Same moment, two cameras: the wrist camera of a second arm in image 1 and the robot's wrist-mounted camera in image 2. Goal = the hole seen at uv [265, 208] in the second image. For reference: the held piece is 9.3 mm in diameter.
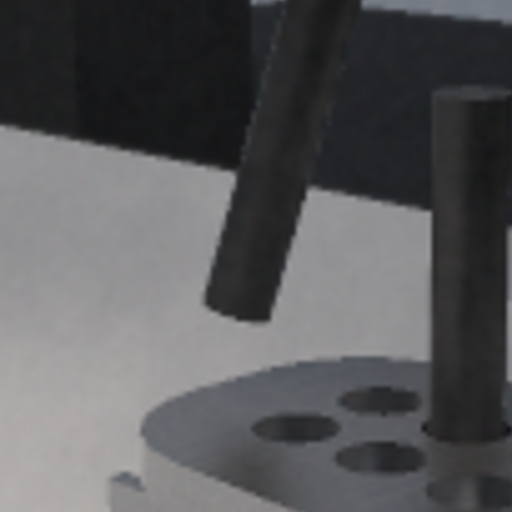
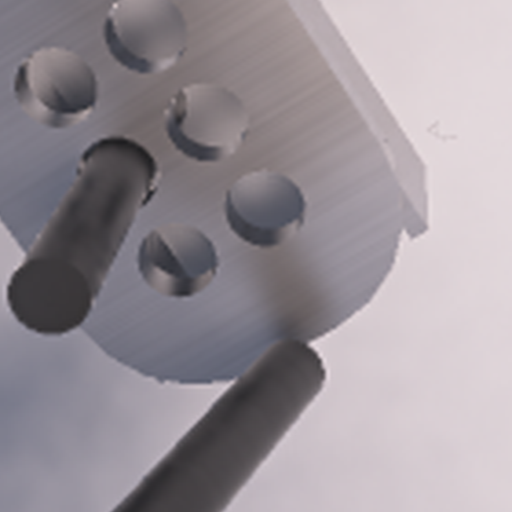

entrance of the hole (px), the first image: (296,427)
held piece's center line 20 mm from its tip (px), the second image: (236,434)
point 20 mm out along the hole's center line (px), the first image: (295,269)
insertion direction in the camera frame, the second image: [0.00, -0.28, 0.96]
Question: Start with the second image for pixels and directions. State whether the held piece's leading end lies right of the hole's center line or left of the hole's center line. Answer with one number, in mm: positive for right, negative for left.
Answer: 8
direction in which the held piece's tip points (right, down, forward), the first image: [-0.27, 0.93, 0.27]
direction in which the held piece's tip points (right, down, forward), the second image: [0.27, -0.22, 0.94]
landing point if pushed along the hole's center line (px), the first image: (237,380)
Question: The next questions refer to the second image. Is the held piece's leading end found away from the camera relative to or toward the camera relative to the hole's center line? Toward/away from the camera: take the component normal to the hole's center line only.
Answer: away
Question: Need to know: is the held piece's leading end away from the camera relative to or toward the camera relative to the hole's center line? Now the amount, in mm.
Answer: away, 19 mm
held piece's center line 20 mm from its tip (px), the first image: (277,164)
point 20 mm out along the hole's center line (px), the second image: (251,264)
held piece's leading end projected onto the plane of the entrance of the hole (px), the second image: (297,340)
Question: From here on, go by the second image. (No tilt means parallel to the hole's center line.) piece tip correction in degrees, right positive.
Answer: -16.2
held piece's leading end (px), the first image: (236,310)
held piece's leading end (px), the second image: (292,371)
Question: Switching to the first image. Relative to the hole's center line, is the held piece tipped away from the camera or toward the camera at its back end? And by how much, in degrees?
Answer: away, 0.1 degrees
